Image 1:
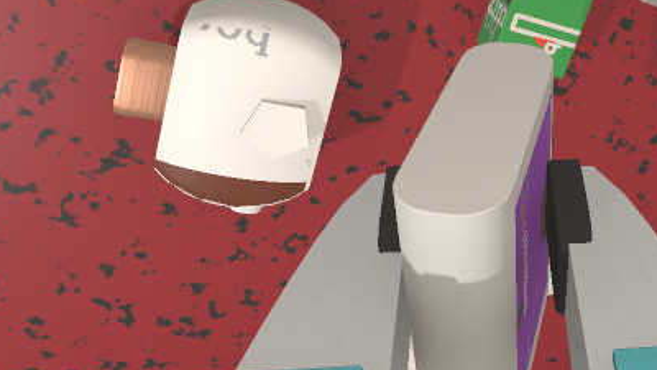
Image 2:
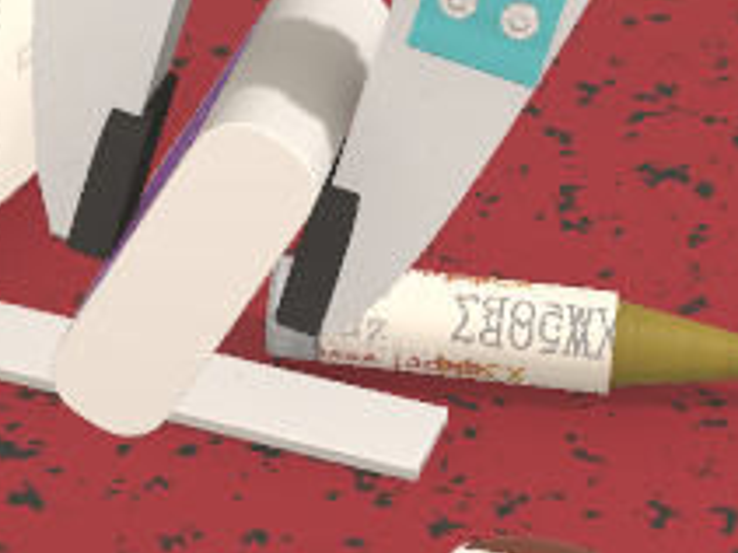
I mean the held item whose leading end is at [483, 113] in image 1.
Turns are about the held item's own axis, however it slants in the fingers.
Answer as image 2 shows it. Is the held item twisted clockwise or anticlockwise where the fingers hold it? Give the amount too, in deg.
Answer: clockwise, 15°

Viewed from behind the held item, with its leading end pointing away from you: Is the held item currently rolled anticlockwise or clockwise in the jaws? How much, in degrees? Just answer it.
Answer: anticlockwise, 15°

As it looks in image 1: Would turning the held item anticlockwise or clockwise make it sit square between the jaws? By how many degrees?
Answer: anticlockwise, 15°

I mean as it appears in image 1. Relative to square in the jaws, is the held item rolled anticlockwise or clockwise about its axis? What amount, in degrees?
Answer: clockwise, 15°
